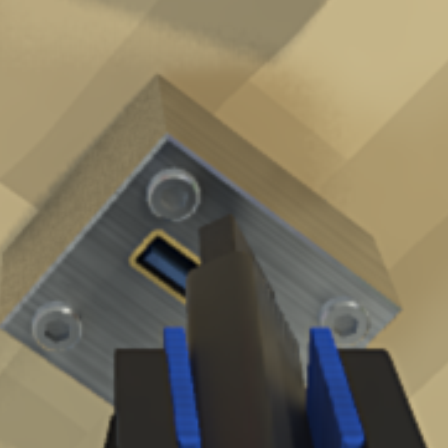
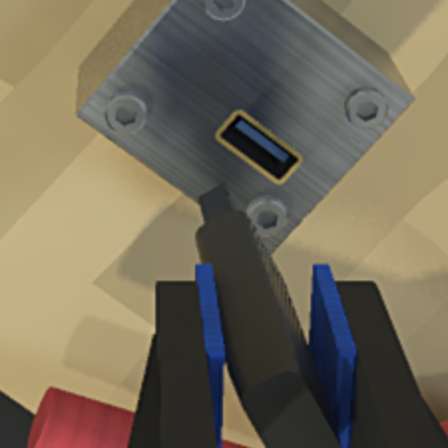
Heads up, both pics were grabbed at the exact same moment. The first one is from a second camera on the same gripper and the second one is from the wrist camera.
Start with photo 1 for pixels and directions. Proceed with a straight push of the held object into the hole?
Not yet. Tilt the held object's tail end 3 degrees right, pivoting on its leading end. Twist it 24 degrees counterclockwise, as seen from its tail end. Move the held object 6.7 mm left and 6.1 mm to the far side. Then push it straight in.
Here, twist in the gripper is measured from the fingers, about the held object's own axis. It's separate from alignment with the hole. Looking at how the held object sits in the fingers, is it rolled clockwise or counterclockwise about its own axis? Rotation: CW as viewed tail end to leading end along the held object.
counterclockwise
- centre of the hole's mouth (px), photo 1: (182, 274)
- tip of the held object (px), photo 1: (236, 260)
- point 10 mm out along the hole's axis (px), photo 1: (188, 313)
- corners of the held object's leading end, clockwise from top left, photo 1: (196, 227), (231, 212), (275, 293), (241, 308)
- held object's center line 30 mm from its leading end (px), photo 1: (251, 403)
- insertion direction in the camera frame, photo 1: [0.00, -0.33, 0.94]
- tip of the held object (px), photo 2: (228, 222)
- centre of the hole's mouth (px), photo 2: (259, 147)
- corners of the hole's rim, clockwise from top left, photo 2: (238, 113), (299, 158), (279, 181), (218, 135)
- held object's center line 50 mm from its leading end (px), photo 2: (289, 418)
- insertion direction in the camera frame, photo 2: [0.00, -0.33, 0.94]
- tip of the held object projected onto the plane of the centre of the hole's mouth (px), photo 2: (222, 190)
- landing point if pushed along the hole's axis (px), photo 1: (227, 221)
